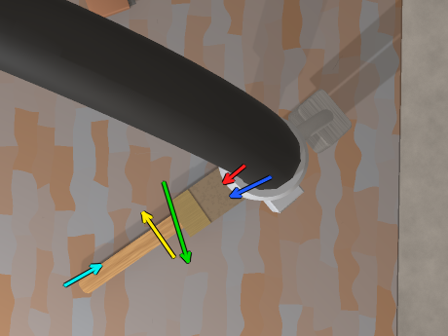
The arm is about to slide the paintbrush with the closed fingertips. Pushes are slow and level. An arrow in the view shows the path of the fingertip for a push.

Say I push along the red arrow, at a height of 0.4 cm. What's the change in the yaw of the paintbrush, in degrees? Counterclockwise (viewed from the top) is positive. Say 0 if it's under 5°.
0
